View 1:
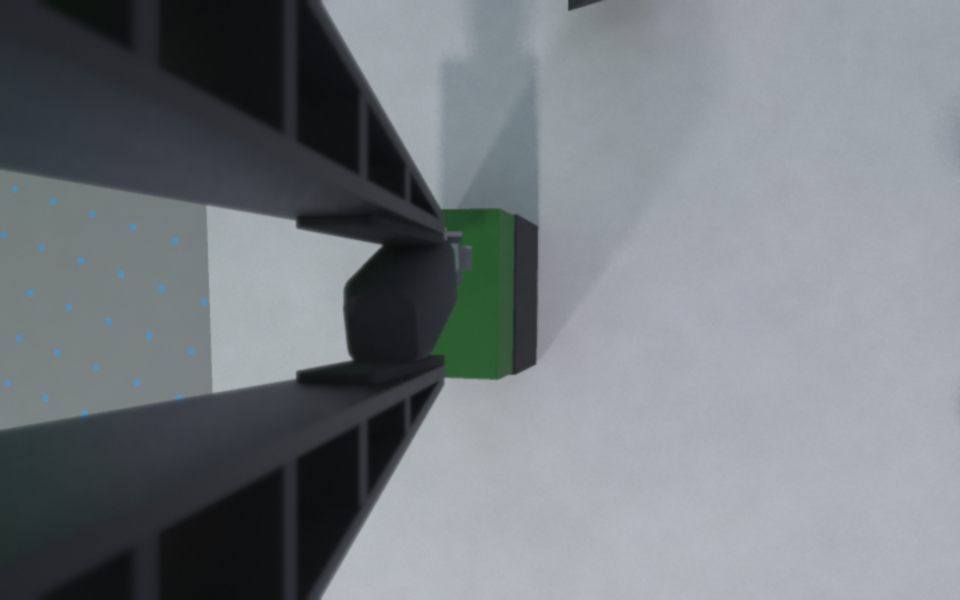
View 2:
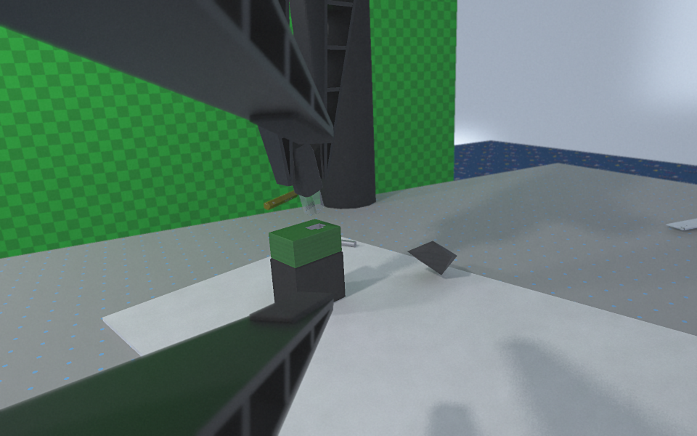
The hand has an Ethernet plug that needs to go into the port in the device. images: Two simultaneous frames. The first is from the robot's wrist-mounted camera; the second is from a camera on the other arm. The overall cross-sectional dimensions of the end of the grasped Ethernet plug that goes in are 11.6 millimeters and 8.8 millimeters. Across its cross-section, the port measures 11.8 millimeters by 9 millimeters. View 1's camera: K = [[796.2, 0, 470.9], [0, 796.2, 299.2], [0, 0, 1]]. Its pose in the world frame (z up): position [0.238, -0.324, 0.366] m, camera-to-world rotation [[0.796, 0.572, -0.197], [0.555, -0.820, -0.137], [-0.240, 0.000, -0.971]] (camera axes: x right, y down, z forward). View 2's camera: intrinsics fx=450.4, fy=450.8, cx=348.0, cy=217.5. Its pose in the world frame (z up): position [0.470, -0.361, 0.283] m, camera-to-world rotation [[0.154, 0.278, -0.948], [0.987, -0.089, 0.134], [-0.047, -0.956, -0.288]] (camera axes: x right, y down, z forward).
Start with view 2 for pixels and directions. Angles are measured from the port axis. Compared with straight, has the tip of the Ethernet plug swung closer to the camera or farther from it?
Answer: farther

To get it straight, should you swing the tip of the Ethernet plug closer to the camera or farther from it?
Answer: closer

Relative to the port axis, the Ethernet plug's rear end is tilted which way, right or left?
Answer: Left

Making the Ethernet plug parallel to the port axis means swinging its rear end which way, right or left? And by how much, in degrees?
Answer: Right, 9.7°

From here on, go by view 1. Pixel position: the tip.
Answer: [432, 255]

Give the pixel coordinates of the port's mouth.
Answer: [446, 258]

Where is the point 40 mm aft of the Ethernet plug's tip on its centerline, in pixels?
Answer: [390, 316]

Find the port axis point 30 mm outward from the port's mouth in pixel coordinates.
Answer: [403, 250]

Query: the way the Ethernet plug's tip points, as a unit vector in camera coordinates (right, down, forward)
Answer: [0.13, -0.30, 0.95]

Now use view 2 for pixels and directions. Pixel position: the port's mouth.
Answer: [315, 226]

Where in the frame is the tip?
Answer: [314, 210]

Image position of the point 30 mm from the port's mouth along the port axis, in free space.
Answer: [312, 180]

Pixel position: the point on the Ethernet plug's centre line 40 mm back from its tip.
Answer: [298, 154]

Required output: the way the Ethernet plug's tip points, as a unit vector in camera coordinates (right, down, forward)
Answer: [0.19, 0.82, 0.54]

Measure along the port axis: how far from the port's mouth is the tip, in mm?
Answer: 11 mm

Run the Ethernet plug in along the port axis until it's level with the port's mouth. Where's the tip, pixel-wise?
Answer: [315, 226]

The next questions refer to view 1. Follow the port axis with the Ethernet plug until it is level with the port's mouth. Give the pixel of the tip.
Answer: [446, 258]

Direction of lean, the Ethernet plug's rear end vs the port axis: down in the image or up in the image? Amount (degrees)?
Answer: Down, 15.9°

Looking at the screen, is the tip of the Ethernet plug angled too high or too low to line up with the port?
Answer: Too high

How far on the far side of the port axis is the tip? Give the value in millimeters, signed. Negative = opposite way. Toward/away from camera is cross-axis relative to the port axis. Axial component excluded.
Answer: 0
